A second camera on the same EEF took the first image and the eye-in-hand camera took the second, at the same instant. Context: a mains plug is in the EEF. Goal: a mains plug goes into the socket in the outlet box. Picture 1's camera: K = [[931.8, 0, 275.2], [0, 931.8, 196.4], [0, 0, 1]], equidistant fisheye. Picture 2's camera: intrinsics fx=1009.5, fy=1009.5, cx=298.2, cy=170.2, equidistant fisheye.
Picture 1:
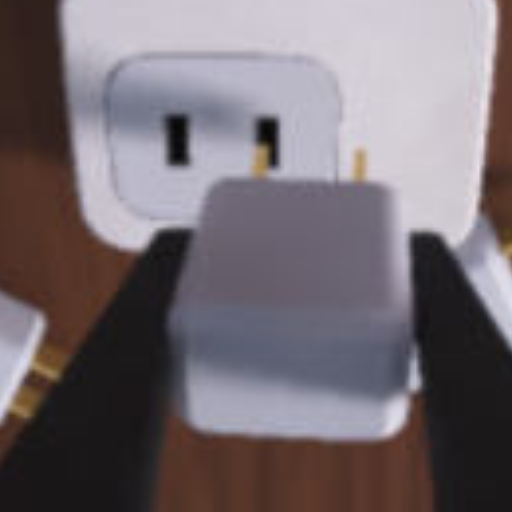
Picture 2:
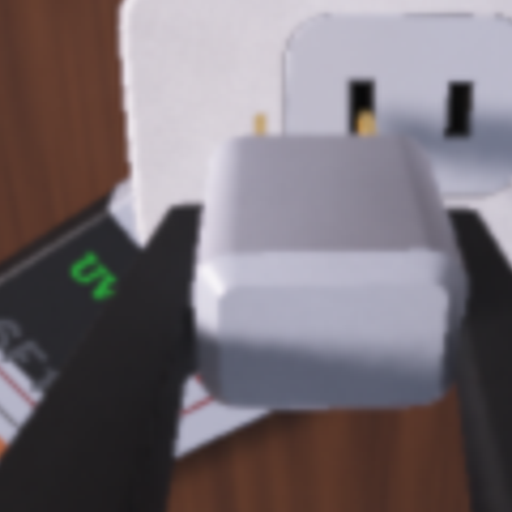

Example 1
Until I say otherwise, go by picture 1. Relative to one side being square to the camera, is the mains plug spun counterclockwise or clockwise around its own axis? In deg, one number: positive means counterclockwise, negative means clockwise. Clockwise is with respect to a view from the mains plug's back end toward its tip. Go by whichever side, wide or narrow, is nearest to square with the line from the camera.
4
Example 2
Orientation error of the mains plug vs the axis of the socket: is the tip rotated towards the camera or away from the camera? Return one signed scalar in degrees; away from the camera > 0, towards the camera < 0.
-2
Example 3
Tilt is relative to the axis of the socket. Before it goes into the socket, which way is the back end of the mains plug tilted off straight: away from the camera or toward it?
The back end is tilted 2° away from the camera.
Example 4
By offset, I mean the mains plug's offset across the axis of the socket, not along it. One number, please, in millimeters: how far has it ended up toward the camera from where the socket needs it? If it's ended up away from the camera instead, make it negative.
+2 mm
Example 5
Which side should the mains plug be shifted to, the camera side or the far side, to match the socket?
The far side, 2 mm.
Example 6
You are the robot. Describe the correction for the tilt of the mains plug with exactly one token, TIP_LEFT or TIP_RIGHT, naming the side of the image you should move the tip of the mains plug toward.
TIP_LEFT
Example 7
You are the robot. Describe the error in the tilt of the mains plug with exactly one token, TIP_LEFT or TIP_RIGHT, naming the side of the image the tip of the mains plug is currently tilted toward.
TIP_RIGHT
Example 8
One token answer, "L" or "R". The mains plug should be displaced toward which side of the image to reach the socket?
L
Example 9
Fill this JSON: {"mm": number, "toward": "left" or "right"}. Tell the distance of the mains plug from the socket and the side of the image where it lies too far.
{"mm": 12, "toward": "right"}
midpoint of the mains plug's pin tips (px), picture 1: (310, 168)
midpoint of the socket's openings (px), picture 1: (222, 141)
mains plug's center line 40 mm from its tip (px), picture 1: (290, 368)
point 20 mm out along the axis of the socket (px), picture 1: (206, 213)
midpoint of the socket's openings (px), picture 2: (410, 109)
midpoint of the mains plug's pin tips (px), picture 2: (313, 136)
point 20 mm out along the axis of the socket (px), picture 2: (426, 183)
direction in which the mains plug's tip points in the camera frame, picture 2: [-0.02, -0.45, 0.90]
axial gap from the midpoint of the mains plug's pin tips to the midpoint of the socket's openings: 8 mm
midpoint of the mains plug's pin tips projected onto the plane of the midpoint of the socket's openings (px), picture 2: (313, 109)
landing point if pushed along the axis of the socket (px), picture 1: (311, 142)
